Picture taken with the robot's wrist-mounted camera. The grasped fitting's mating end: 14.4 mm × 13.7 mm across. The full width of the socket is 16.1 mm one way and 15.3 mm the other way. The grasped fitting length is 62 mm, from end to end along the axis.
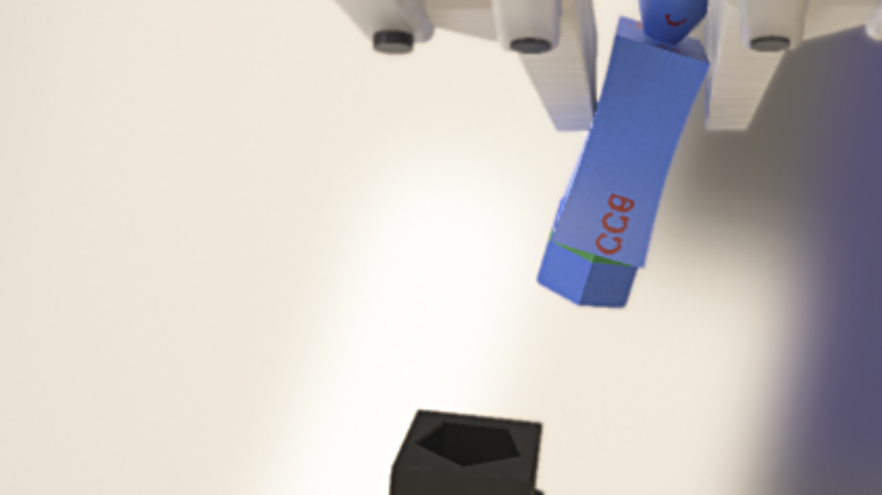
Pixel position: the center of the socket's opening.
(471, 441)
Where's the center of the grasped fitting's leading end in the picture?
(580, 292)
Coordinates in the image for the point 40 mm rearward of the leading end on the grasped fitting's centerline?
(658, 45)
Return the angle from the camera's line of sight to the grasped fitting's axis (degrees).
73°
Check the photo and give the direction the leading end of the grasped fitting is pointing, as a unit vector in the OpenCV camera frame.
[-0.30, 0.94, 0.15]
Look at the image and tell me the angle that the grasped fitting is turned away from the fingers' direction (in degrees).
68°
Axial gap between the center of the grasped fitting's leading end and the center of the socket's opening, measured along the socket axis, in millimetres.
24.6 mm
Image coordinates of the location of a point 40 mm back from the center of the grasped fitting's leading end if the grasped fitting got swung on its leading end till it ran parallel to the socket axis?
(611, 35)
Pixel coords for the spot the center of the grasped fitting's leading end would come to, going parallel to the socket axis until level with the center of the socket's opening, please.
(562, 441)
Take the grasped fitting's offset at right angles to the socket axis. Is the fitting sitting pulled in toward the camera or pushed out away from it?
Pushed out away from the camera, 3.1 mm.
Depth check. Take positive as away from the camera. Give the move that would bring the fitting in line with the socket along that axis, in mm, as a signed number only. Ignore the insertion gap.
-3.1
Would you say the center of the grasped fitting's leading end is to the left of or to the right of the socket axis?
right
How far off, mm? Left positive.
-14.1 mm
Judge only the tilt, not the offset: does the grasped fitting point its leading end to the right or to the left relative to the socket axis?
left
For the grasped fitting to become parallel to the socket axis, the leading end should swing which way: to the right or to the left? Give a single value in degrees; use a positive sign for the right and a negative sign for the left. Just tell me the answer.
10
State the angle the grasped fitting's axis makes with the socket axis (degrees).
10°
